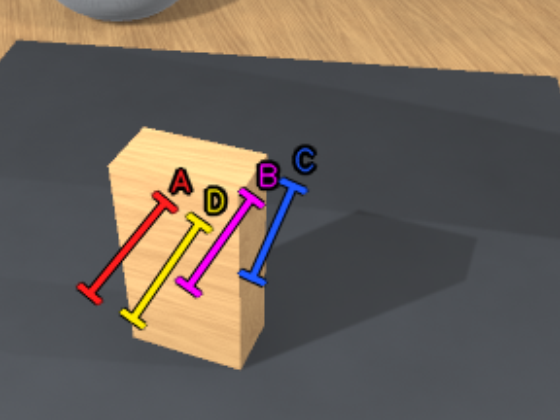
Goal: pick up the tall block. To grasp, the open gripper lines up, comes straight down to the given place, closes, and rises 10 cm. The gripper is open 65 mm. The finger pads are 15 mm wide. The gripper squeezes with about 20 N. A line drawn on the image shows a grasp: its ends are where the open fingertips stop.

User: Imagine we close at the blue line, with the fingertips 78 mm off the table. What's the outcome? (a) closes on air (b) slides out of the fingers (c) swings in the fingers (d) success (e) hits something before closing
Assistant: d
